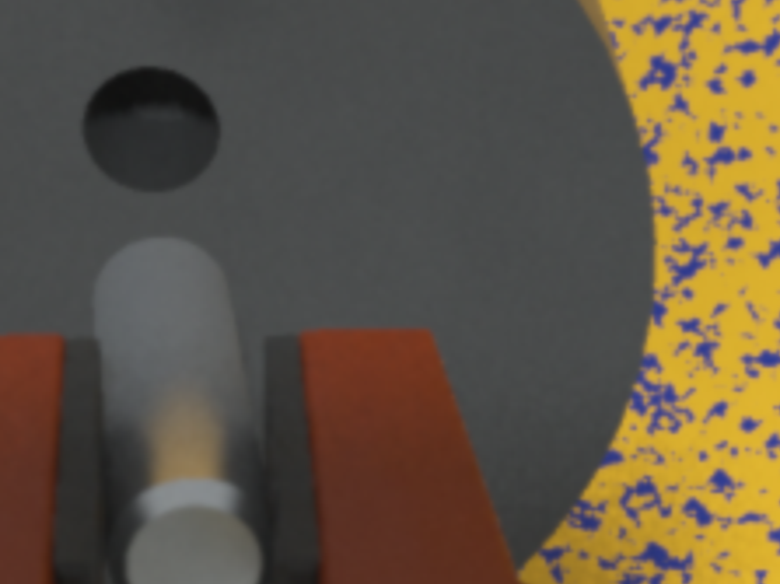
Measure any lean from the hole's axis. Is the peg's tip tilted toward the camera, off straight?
No.
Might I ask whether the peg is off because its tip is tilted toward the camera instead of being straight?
No
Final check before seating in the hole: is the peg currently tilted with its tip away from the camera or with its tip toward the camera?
It is tilted with its tip 6° away from the camera.
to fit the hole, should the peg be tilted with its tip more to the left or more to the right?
right
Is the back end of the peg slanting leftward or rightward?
It slants rightward.
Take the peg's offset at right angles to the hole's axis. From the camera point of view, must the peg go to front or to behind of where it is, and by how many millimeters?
To behind, 0.9 mm
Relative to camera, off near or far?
Near
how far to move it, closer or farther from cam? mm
farther, 0.9 mm
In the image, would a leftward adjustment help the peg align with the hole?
Yes
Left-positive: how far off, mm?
-2.6 mm
